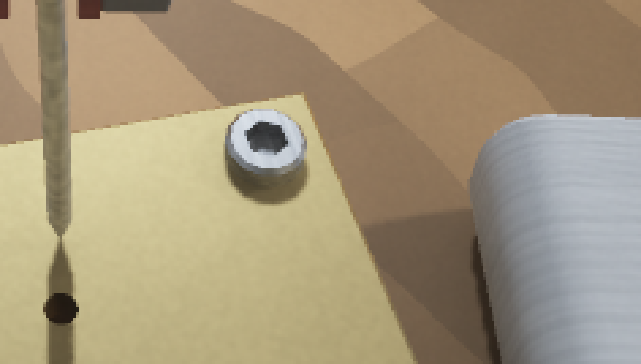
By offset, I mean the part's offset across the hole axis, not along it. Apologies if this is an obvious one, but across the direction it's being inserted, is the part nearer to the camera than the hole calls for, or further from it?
further

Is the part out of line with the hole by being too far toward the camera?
No

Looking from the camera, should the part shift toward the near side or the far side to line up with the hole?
Near side

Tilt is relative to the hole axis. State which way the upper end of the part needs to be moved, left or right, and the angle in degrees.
Right, 2 degrees
